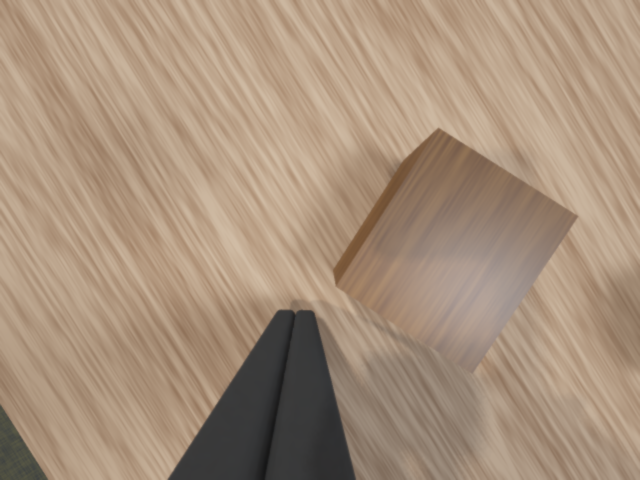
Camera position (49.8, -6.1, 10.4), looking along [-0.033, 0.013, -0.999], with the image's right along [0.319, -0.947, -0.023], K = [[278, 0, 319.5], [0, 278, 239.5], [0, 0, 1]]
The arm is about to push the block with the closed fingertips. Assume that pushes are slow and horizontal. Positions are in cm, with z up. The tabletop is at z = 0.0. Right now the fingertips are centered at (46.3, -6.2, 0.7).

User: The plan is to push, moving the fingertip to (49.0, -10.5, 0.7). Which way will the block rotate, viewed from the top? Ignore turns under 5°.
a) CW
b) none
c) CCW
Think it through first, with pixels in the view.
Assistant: The push goes from (296, 327) to (437, 295).
In the view, it goes mostly right.
The center of mass is at (431, 248). Projected to the push's height, it's at (421, 246).
The push's line passes below the center of mass.
Pushing right, below the center of mass, turns it counterclockwise.
Answer: c
